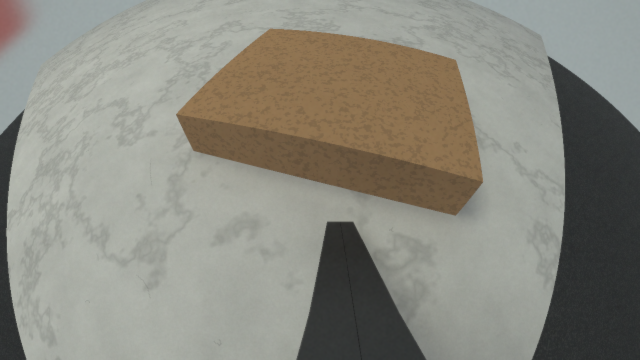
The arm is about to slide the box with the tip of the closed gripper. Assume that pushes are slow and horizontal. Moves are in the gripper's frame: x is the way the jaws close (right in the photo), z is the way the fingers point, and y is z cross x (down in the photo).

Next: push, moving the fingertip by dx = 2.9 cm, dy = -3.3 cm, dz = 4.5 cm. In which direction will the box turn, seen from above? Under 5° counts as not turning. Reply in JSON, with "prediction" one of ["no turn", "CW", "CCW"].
{"prediction": "CCW"}
